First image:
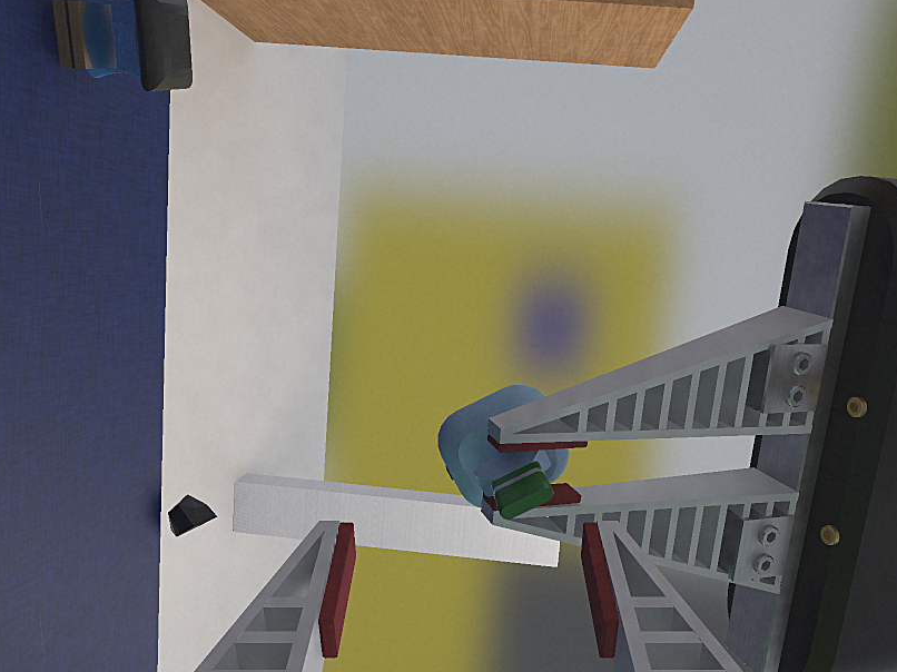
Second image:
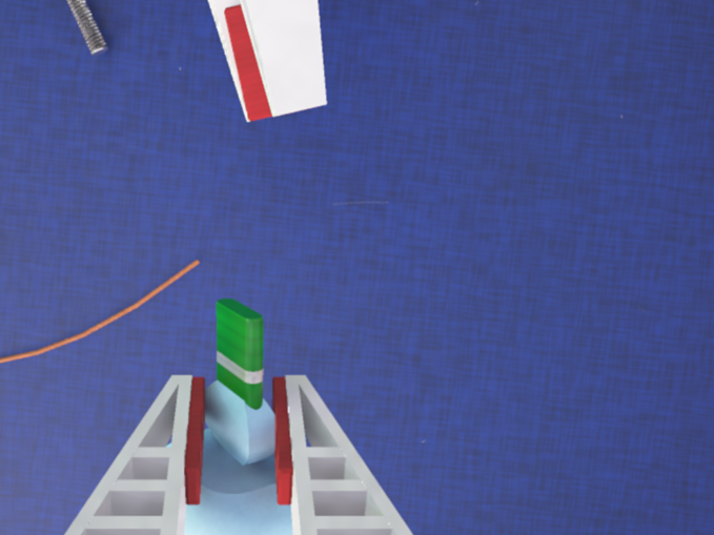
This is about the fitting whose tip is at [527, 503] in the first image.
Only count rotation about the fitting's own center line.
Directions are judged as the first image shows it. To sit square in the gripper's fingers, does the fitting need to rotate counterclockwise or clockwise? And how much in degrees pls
30° clockwise
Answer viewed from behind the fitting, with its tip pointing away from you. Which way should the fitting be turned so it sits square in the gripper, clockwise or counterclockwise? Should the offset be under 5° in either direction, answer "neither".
counterclockwise
